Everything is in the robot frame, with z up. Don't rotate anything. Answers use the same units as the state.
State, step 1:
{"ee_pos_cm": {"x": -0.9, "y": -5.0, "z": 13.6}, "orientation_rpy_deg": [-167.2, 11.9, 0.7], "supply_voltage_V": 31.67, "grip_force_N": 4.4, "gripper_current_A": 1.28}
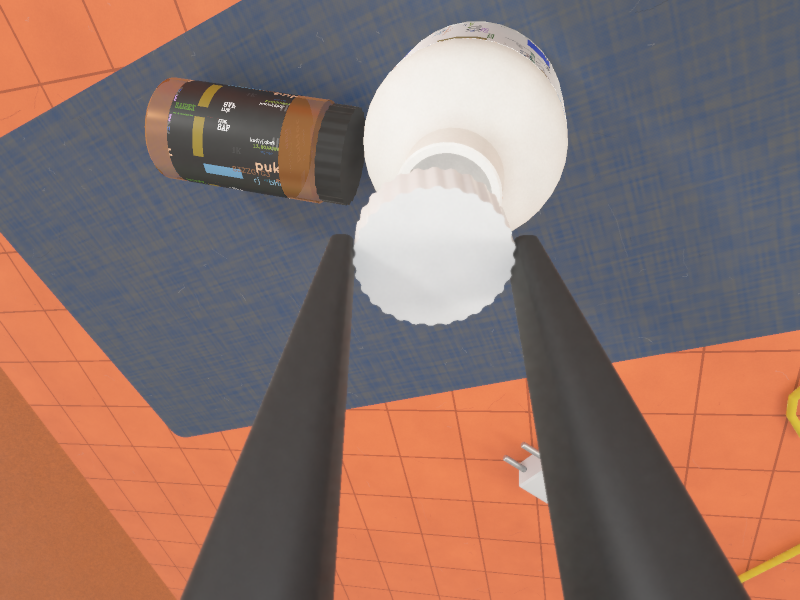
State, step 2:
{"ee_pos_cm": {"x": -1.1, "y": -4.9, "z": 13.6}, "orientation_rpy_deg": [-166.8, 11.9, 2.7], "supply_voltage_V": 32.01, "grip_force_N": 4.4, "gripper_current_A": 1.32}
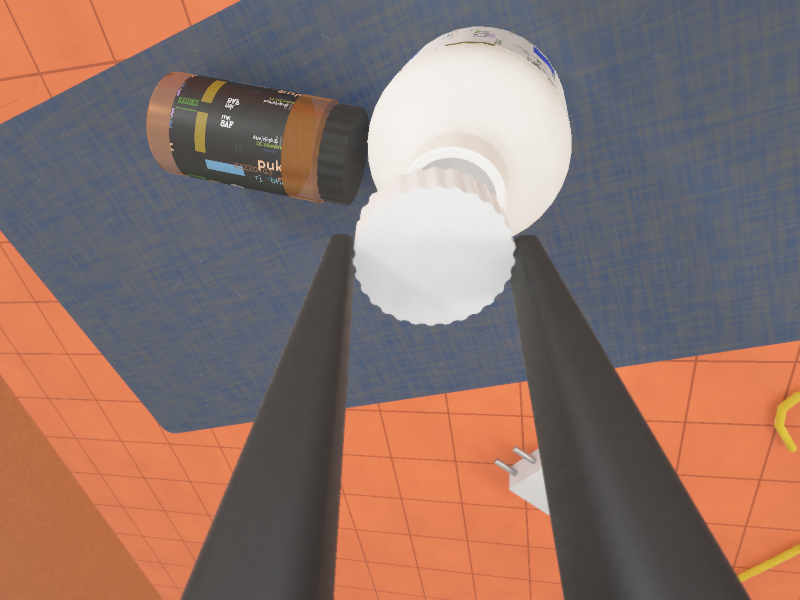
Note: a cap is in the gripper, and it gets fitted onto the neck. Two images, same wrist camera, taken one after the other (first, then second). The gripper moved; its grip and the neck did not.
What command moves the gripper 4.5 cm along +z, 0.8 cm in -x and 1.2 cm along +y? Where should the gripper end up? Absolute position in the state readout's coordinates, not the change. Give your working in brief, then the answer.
Now at {"x": -1.1, "y": -4.9, "z": 13.6}
Move by {"x": -0.8, "y": 1.2, "z": 4.5}
x: -1.1 - 0.8 = -1.9
y: -4.9 + 1.2 = -3.7
z: 13.6 + 4.5 = 18.1
So: {"x": -1.9, "y": -3.7, "z": 18.1}
